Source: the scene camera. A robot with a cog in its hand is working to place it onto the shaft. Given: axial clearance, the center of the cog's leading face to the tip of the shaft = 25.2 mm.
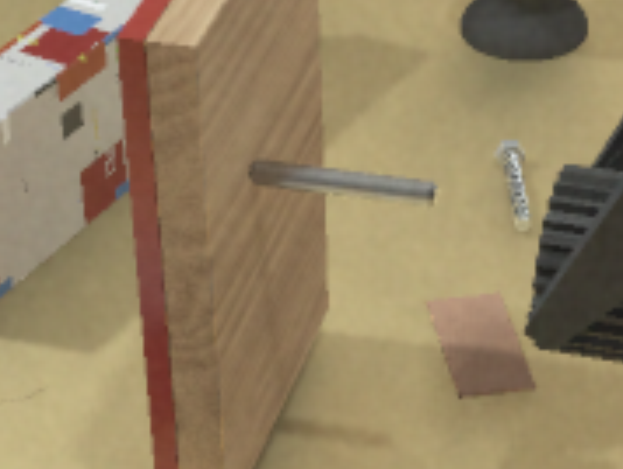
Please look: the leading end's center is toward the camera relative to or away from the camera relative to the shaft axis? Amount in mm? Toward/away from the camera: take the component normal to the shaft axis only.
Unclear from this view: probably between 19.0 mm toward and 4.0 mm toward. I'd look again from closer, or from another side.
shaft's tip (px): (436, 195)
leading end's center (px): (553, 256)
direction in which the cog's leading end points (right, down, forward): [-0.96, -0.17, 0.22]
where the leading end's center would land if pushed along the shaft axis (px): (420, 239)
